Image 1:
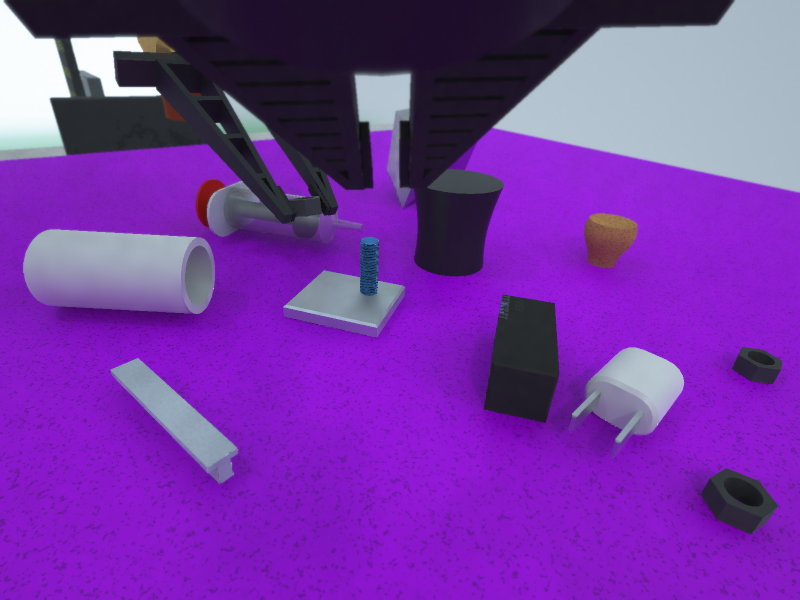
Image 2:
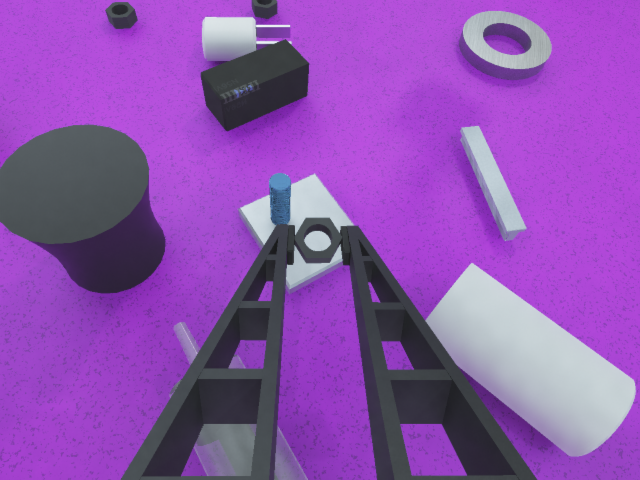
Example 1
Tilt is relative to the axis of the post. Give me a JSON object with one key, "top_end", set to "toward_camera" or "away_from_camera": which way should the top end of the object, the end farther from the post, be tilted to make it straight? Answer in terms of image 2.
{"top_end": "away_from_camera"}
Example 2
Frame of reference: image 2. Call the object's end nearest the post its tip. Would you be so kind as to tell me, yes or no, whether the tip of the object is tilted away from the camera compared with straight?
Yes
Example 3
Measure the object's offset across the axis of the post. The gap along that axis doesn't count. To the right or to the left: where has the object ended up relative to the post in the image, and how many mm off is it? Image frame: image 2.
To the right, 13 mm
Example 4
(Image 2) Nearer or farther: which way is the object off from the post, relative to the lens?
Nearer
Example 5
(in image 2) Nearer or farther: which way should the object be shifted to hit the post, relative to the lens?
Farther
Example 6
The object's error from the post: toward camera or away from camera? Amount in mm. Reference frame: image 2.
Toward camera, 28 mm.
